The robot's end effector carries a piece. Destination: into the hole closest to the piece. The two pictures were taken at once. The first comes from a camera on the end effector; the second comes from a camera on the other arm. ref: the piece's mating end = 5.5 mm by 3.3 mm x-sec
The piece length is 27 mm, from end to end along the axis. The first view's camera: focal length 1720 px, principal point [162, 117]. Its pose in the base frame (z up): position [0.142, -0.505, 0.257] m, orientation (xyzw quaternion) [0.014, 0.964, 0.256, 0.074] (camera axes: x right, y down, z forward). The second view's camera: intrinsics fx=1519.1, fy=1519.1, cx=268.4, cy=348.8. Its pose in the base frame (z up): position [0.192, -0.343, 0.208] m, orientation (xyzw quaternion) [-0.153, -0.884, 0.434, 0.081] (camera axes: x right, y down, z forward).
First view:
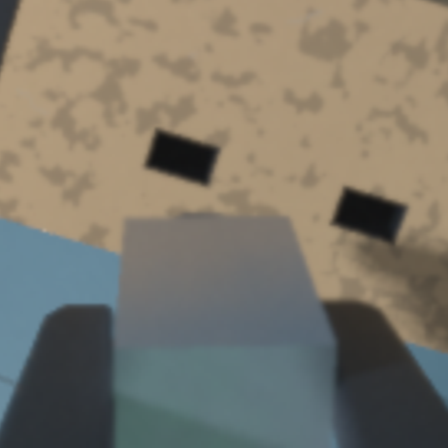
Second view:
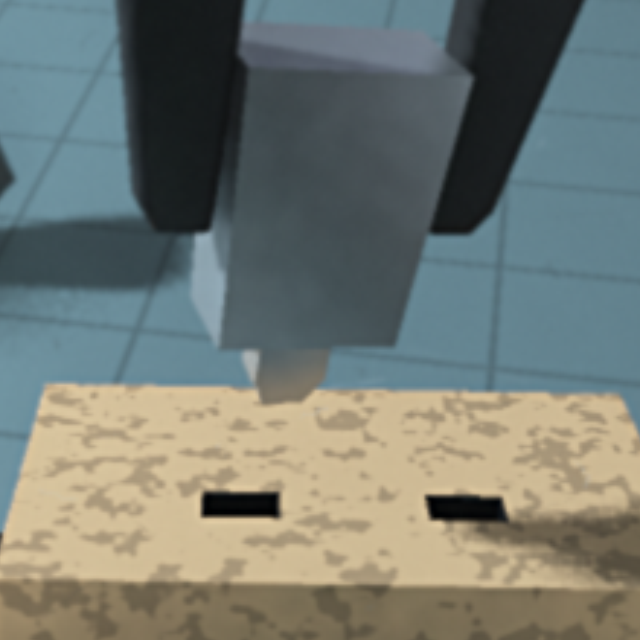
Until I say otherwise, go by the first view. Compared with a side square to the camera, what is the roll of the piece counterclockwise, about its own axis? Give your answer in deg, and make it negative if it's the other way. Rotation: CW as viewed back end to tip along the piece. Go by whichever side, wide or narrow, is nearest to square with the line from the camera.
-7

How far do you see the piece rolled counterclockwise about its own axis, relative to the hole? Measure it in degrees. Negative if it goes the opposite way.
17

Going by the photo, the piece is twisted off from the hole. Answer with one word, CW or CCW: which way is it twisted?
CCW

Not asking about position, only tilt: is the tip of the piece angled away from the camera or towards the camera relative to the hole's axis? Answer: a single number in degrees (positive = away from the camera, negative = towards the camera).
-5

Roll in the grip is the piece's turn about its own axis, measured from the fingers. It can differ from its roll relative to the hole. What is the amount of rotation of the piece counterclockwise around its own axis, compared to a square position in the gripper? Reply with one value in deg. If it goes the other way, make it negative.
0

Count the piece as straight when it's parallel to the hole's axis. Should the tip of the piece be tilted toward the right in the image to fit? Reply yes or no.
yes

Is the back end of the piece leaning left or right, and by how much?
Right, 6°

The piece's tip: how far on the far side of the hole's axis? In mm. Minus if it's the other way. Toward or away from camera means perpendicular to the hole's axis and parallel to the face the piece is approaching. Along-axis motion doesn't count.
1.9

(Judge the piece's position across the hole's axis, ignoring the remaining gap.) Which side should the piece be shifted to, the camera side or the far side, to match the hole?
The camera side, 1.9 mm.
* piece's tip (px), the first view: [201, 222]
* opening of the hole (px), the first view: [182, 157]
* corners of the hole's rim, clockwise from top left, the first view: [157, 129], [219, 148], [207, 185], [145, 166]
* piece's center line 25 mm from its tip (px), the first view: [221, 383]
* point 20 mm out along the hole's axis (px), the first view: [170, 241]
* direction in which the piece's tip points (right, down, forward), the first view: [-0.04, -0.41, 0.91]
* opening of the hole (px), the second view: [240, 504]
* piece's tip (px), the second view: [278, 397]
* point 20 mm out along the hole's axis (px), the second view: [245, 268]
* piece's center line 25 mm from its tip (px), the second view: [334, 81]
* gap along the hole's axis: 10.3 mm
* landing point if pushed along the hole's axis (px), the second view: [275, 514]
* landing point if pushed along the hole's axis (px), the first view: [205, 180]

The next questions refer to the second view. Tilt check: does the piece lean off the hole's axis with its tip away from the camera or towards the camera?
away
